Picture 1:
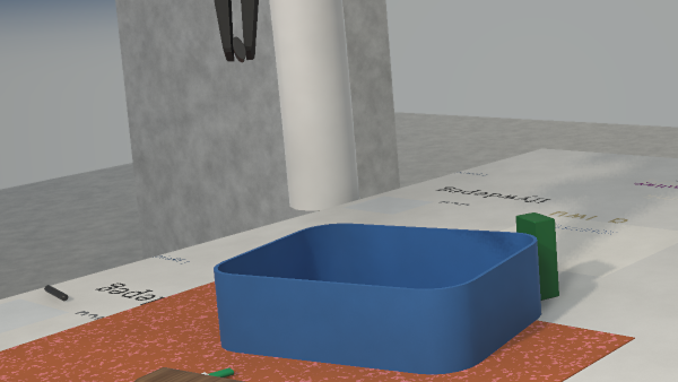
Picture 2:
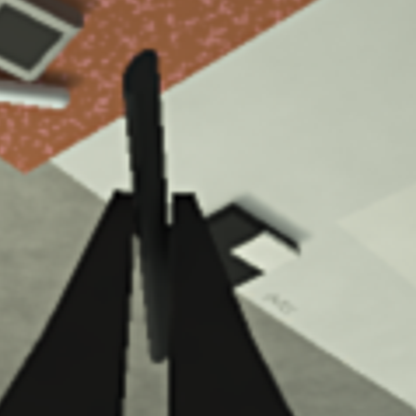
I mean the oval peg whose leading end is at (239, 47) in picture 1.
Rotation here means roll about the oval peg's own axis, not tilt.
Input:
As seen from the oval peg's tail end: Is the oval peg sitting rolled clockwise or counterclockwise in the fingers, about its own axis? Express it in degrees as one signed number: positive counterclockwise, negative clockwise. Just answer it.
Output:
-15

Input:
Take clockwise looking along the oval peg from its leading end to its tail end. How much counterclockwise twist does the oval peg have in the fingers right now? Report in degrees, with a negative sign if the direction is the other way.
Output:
15
